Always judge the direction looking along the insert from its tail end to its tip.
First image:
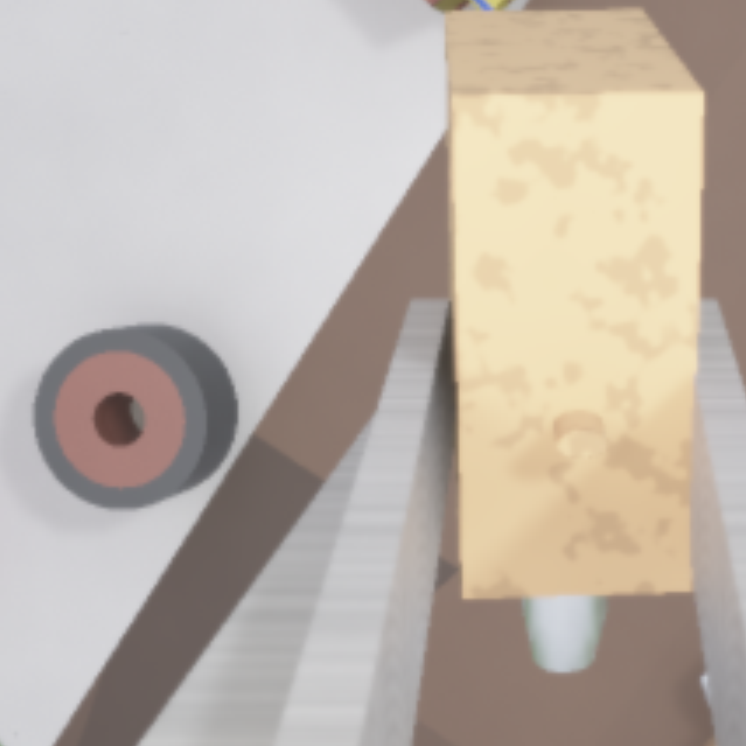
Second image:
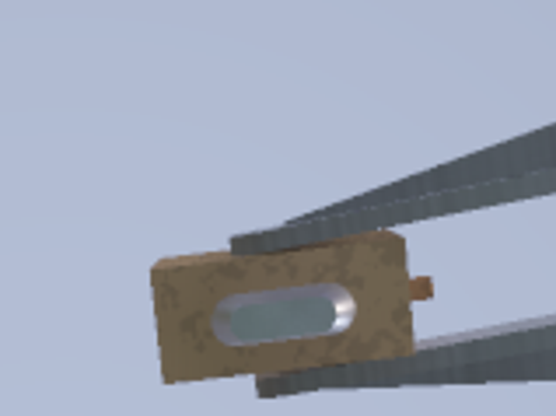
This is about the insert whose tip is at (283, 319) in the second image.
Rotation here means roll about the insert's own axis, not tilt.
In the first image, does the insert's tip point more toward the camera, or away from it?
Away
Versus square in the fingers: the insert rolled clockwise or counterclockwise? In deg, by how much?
4° counterclockwise
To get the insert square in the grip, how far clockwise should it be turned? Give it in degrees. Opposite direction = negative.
4
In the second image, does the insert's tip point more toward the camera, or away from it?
Toward
